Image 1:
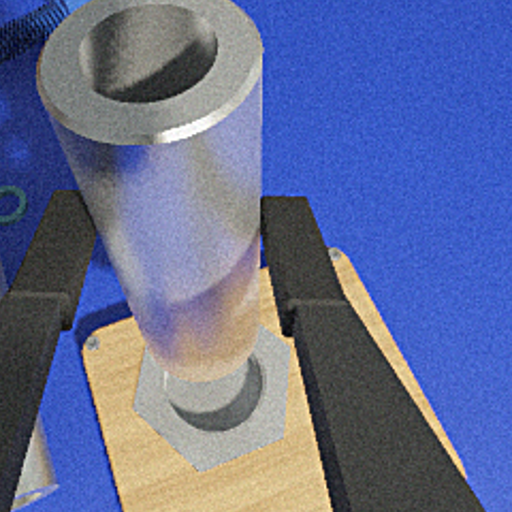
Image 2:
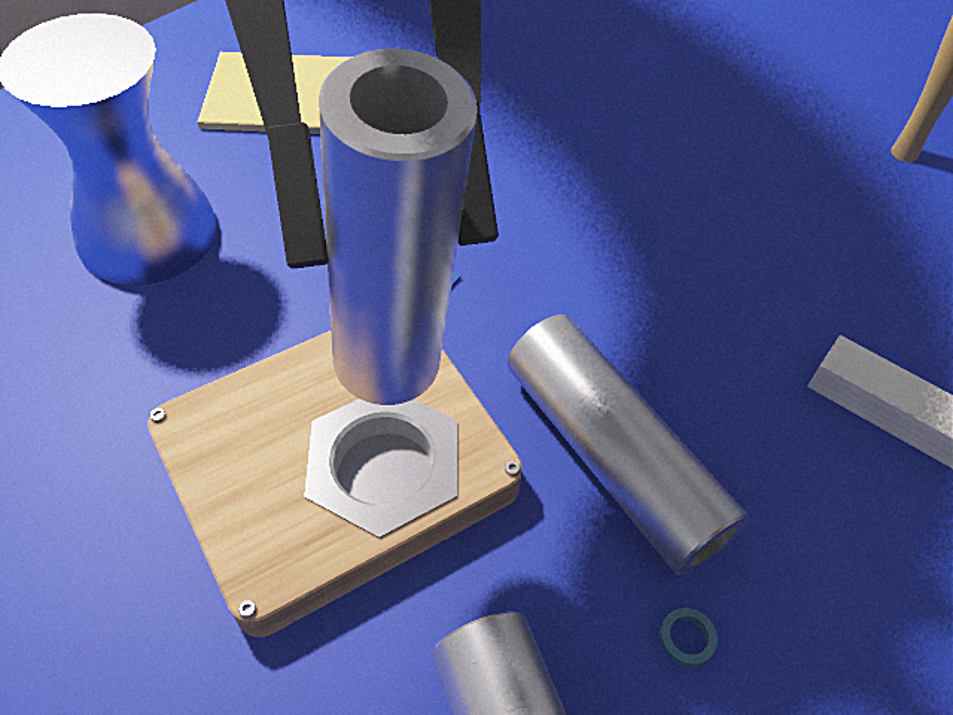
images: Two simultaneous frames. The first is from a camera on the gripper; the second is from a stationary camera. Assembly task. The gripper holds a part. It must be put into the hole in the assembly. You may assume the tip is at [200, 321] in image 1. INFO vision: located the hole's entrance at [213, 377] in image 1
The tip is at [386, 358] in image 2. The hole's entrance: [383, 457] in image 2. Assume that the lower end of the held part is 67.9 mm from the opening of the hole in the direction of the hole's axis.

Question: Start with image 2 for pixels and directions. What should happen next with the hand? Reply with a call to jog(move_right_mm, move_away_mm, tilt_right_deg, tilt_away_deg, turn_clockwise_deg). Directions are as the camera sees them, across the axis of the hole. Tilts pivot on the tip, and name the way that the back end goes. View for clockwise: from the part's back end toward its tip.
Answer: jog(-5.0, 2.1, -4, 5, 0)
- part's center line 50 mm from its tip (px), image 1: [184, 239]
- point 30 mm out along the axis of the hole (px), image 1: [214, 359]
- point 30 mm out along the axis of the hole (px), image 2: [378, 416]
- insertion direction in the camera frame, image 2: [-0.03, 0.58, 0.81]
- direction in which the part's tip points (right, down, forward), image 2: [-0.12, 0.52, 0.85]
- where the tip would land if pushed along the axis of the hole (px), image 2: [396, 460]
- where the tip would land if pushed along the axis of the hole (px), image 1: [200, 371]

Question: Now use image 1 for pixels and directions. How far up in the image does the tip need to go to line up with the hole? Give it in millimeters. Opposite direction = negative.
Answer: -2

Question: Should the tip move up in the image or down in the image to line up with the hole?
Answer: down
